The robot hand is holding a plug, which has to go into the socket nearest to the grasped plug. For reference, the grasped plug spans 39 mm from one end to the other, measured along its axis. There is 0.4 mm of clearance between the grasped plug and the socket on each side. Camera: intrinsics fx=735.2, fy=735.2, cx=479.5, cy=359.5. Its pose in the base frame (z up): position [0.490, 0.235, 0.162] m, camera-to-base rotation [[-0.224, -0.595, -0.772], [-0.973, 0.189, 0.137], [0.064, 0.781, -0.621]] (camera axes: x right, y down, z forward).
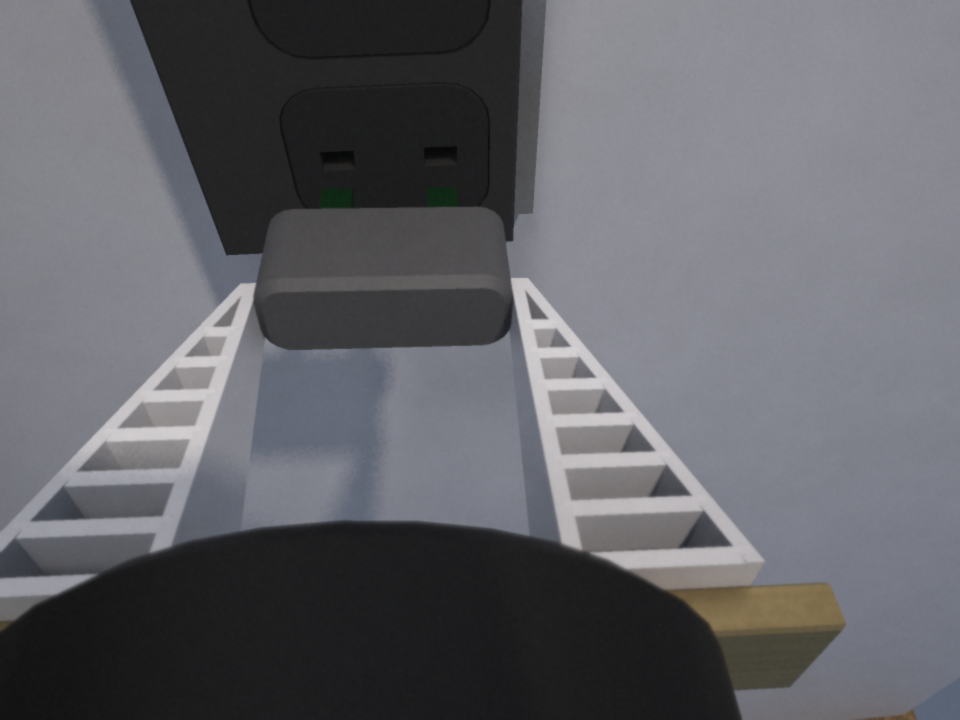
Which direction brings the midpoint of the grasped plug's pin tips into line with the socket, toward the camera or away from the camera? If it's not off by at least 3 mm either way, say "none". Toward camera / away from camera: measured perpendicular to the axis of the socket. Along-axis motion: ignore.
Toward
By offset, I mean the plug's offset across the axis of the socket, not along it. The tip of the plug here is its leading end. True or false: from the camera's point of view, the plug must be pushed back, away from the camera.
False
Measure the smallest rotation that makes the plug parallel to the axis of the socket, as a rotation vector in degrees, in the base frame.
[-1, -5, 0]
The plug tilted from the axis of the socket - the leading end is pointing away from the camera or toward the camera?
Away
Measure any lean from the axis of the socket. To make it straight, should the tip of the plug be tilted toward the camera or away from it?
The tip should be tilted 5° toward the camera.
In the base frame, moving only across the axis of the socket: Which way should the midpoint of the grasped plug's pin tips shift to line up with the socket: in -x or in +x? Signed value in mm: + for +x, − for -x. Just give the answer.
4.2
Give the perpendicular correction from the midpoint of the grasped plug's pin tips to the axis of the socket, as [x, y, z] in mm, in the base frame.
[4.2, -1.1, 0.0]
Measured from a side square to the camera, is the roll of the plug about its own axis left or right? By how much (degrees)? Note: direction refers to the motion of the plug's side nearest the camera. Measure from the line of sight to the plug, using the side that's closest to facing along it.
Left, 5°
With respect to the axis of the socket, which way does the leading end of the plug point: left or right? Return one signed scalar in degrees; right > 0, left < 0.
1
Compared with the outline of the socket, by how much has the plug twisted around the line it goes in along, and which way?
Clockwise, 2°.
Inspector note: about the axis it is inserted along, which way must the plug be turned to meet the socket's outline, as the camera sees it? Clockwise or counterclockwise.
counterclockwise
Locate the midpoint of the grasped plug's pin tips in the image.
[390, 194]
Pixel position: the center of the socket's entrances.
[389, 158]
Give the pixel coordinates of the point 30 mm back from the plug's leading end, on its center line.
[387, 286]
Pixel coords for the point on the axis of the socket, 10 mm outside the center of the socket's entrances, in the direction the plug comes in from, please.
[389, 188]
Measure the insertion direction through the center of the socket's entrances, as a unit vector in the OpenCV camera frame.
[-0.06, -0.78, 0.62]
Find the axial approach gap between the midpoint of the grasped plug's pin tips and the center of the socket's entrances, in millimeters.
6.6 mm
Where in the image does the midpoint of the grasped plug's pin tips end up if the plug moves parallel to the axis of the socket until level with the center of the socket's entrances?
[390, 175]
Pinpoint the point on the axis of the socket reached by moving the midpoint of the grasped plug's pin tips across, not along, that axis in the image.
[389, 177]
